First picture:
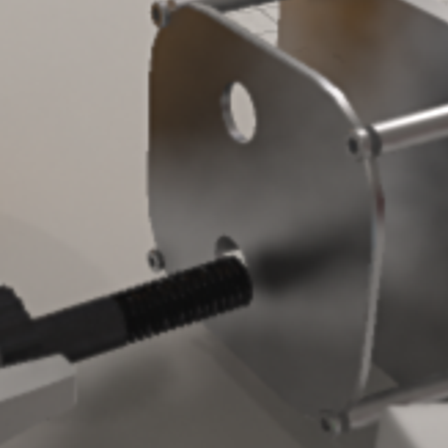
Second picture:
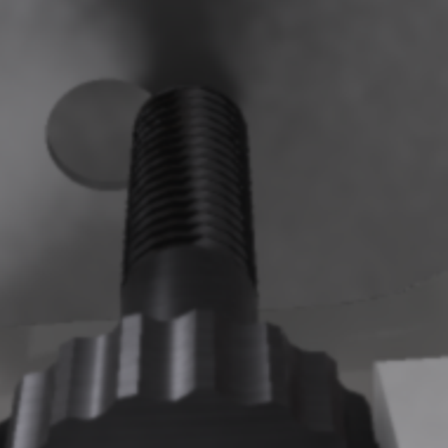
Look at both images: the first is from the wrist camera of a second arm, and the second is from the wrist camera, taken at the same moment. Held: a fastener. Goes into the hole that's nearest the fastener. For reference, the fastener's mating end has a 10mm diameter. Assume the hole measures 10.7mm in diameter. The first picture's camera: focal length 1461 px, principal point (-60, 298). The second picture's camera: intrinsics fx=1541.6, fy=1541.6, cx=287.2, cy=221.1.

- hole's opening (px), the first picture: (230, 263)
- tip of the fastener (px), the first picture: (240, 279)
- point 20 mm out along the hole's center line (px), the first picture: (134, 291)
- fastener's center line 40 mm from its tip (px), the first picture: (35, 346)
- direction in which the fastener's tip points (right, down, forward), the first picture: [0.93, -0.29, 0.22]
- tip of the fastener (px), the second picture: (190, 131)
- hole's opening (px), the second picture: (108, 136)
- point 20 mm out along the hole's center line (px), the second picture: (103, 252)
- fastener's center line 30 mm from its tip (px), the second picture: (188, 346)
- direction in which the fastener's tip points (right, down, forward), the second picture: [-0.05, -0.54, 0.84]
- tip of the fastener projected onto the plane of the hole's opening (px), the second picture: (189, 119)
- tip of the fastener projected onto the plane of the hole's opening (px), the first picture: (251, 276)
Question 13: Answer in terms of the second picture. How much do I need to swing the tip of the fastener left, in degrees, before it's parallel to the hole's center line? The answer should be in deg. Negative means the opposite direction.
2
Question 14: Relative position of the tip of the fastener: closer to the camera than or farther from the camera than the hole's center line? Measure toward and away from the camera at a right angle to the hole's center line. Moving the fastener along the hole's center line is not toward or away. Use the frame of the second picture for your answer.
closer
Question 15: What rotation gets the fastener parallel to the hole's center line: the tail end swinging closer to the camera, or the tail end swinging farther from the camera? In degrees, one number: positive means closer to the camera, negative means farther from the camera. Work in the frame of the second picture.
4
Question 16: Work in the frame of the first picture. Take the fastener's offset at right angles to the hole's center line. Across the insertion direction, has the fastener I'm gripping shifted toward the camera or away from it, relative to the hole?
It has shifted toward the camera.
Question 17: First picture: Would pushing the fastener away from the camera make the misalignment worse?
No
